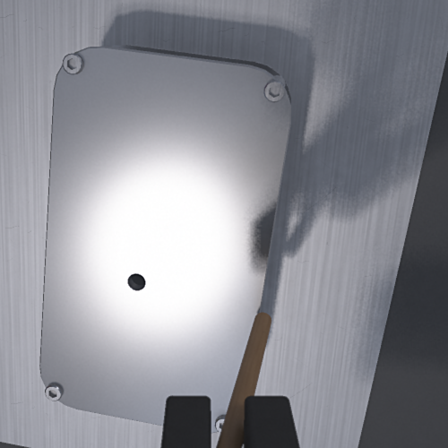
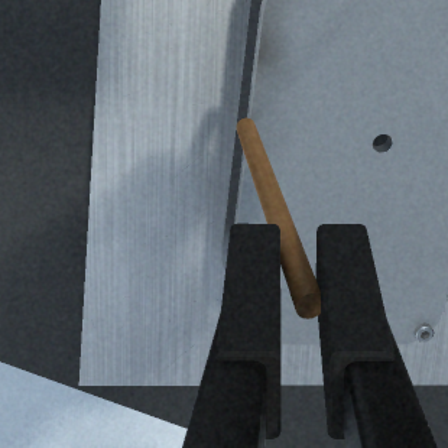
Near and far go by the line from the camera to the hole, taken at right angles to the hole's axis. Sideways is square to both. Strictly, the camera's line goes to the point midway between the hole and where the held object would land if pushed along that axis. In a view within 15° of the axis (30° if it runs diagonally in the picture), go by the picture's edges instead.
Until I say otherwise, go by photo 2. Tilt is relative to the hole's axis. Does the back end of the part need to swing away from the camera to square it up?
No
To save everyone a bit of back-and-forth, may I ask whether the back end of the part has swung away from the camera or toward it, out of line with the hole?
Away
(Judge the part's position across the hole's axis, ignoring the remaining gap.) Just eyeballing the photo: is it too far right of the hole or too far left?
It's too far left.
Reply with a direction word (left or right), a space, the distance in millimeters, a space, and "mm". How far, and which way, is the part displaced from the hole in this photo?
left 31.2 mm
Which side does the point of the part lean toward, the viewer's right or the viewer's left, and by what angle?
The viewer's left, 3°
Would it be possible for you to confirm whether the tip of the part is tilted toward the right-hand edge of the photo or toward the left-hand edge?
It is tilted toward the left-hand edge.
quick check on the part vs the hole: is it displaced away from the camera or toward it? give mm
toward the camera, 21.6 mm
